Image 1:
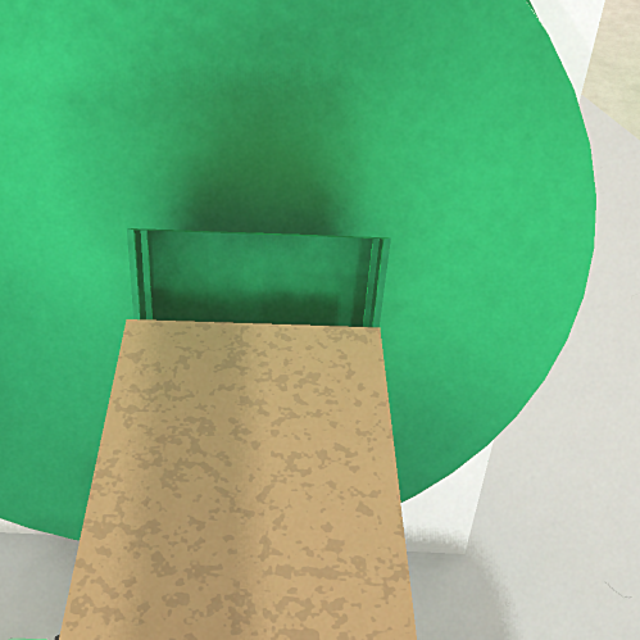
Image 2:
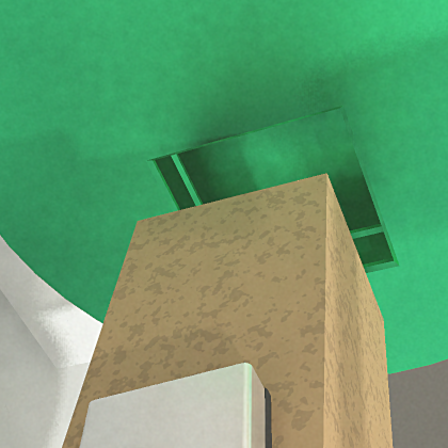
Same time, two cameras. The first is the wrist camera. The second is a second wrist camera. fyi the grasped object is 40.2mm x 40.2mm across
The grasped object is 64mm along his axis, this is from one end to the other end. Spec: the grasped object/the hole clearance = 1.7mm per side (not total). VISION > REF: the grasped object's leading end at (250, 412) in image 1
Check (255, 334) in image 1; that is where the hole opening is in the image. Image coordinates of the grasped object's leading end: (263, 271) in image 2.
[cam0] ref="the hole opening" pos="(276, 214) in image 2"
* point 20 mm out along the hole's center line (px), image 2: (271, 273)
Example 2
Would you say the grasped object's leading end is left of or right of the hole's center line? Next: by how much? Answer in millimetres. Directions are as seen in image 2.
left, 1.5 mm
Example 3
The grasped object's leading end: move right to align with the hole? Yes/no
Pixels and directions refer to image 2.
yes
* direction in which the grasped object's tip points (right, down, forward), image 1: [0.04, -0.62, 0.78]
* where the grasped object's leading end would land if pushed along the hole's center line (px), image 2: (269, 216)
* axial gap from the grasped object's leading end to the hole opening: 19.1 mm
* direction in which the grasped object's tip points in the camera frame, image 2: [0.09, -0.56, 0.82]
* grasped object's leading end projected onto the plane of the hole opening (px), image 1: (254, 340)
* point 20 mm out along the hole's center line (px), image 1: (251, 409)
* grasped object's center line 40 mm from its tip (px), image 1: (241, 620)
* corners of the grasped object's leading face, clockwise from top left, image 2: (137, 220), (326, 173), (383, 319), (211, 353)
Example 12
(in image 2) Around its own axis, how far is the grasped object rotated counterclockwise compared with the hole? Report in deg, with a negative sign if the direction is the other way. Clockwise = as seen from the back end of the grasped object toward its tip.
0.0
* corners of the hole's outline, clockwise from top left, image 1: (132, 233), (384, 242), (361, 421), (145, 412)
